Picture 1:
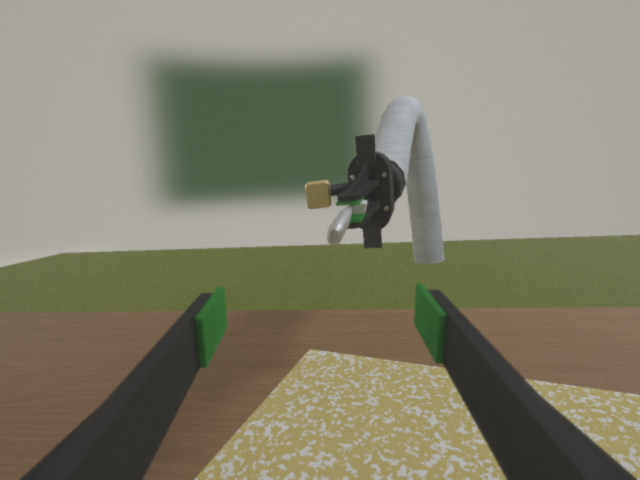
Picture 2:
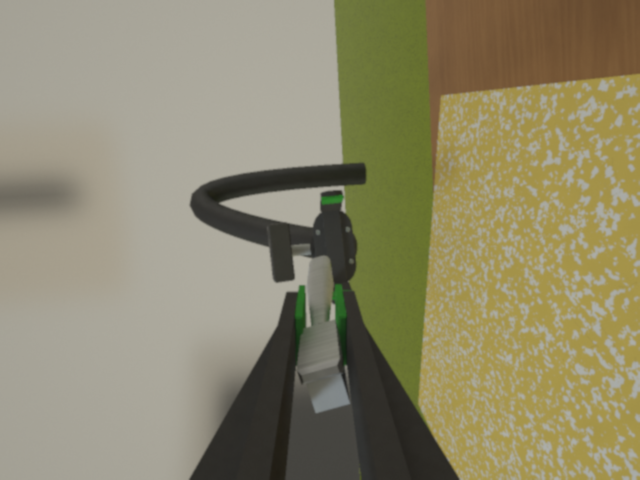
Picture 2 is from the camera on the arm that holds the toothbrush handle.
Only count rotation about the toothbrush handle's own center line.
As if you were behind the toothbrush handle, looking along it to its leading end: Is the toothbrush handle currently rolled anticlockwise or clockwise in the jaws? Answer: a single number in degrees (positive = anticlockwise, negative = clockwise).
16

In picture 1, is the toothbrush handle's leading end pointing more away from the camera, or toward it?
Toward

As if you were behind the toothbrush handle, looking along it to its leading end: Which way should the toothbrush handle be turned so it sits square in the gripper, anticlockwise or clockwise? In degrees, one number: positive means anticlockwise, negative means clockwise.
-16

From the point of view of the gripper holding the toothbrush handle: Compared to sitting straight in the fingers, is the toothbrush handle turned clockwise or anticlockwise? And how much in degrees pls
Anticlockwise, 16 degrees
